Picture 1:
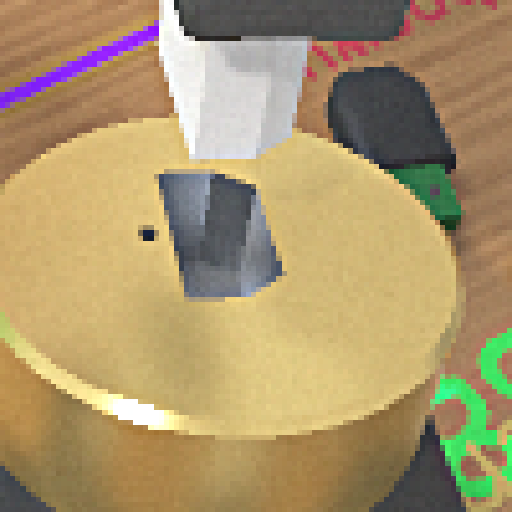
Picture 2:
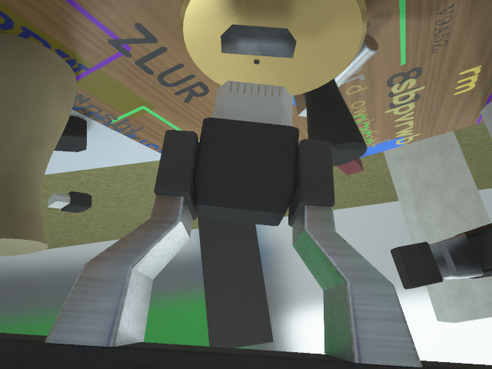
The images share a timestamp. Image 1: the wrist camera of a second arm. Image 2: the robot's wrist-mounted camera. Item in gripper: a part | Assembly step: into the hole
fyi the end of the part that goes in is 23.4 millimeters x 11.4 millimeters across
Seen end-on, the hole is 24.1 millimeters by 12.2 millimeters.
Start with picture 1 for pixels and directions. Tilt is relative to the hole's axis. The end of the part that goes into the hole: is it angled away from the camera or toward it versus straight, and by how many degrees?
Toward the camera, 2°

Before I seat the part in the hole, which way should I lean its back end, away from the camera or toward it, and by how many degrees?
Toward the camera, by 2 degrees.

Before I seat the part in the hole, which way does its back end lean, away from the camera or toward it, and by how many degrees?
Away from the camera, by 2 degrees.

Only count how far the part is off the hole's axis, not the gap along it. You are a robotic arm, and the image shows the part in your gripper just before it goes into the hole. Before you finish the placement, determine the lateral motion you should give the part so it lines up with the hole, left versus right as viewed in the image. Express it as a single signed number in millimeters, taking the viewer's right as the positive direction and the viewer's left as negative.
+2.3 mm

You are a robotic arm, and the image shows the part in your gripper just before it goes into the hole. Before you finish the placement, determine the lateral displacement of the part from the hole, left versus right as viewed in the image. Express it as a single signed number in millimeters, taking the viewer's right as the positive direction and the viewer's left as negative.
-2.3 mm

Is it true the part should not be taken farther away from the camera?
No

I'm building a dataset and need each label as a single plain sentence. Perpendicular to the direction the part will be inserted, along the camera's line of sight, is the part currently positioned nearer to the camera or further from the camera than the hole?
It is positioned nearer to the camera.

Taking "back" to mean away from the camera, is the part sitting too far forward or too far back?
too far forward
